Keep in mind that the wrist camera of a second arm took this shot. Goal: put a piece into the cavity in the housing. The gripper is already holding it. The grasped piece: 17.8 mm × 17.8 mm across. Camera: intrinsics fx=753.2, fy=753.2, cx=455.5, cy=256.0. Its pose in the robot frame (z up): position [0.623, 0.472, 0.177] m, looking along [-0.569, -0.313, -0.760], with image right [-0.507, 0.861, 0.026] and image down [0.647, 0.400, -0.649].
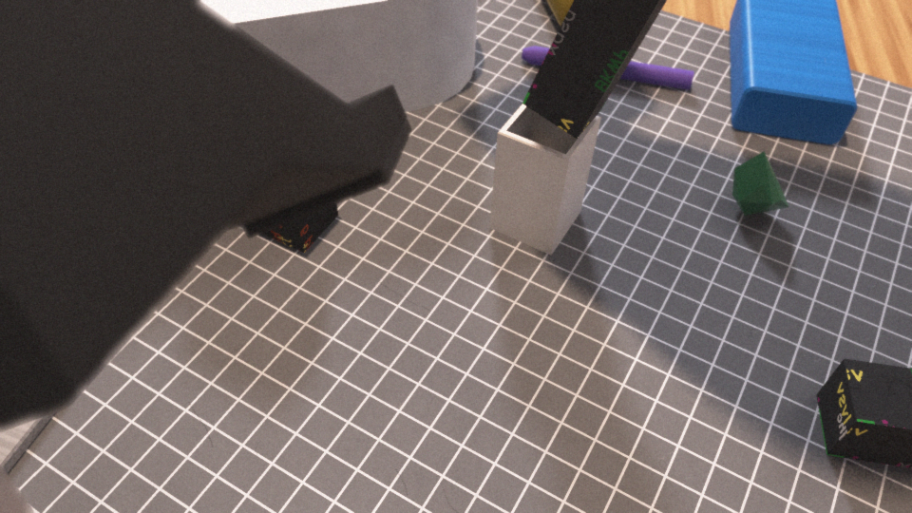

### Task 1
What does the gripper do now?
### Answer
Swing the piece's top 17° left and 4° toward the camera, pivoting on its bottom. Shift the piece 2.5 mm left and 1.7 mm toward the camera. Then slide it straight in.

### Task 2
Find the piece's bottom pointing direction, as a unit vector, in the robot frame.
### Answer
[0.16, -0.25, -0.95]

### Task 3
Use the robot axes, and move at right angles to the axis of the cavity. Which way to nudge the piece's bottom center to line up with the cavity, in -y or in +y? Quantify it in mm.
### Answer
-y, 1.7 mm

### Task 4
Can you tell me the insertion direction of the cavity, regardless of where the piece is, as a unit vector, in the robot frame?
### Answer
[0.00, 0.00, -1.00]

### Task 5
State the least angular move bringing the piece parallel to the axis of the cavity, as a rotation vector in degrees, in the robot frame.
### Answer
[15, 10, 0]
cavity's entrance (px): (550, 124)
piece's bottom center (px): (561, 108)
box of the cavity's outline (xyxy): [506, 95, 593, 154]
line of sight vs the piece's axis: 58°
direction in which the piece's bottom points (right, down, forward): [-0.32, 0.62, 0.71]
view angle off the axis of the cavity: 51°
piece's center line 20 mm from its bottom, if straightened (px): (571, 46)
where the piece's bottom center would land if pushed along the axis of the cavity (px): (559, 121)
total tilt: 17°
